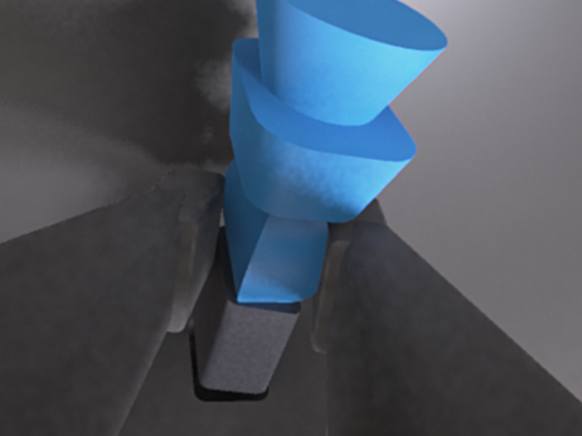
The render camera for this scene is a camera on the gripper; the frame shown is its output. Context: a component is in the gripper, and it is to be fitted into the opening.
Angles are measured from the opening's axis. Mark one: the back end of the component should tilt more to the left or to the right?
left

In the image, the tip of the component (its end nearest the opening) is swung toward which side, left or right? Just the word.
left

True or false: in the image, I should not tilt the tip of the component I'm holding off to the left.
True
